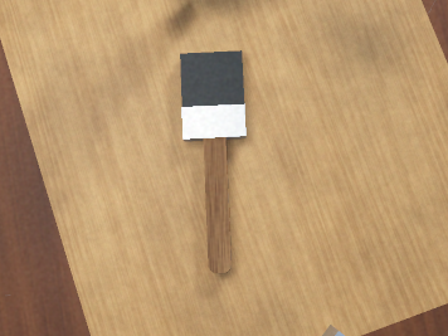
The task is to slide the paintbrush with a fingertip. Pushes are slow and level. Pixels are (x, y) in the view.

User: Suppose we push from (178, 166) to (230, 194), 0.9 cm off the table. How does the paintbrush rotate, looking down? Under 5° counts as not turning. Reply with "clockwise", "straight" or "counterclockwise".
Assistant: counterclockwise
